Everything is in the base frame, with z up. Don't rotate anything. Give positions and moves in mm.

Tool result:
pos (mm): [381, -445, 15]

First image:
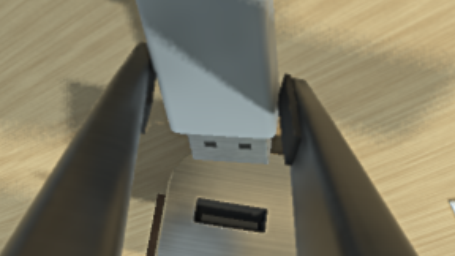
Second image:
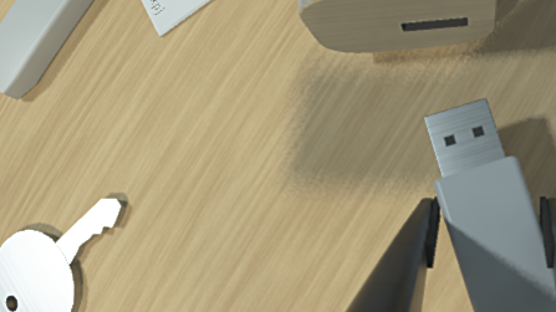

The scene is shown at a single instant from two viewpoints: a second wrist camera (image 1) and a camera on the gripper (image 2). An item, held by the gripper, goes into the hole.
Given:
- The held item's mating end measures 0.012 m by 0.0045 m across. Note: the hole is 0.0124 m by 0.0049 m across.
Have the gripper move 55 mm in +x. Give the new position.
[436, -445, 15]
